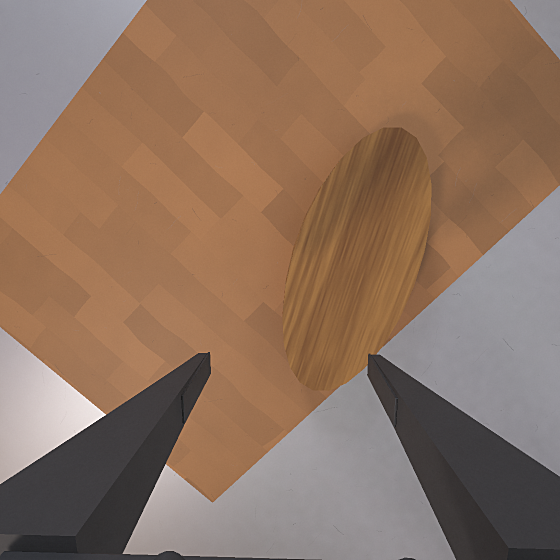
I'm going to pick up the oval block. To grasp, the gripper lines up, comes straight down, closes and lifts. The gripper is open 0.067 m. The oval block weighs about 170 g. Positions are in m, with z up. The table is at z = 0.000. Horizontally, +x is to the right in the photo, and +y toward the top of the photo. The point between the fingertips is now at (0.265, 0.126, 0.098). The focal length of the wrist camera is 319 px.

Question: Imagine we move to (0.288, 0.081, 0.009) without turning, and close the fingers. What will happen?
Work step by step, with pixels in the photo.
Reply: Open fingertips: (274, 368) and (367, 369)
Their height above the table: 0.009 m
Way in: clear.
The fingers overlap it by 0.017 m from their tips.
They meet a corner or a slope.
That's too steep for friction to hold.
Answer: It slips out as the fingers close.

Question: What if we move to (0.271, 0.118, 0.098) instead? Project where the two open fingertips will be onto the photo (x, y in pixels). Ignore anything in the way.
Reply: (225, 379) and (380, 381)

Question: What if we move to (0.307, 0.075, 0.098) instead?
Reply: (305, 469) and (455, 472)

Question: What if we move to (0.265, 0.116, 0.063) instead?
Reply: (226, 353) and (350, 354)

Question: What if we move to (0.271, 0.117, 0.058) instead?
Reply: (238, 346) and (358, 347)
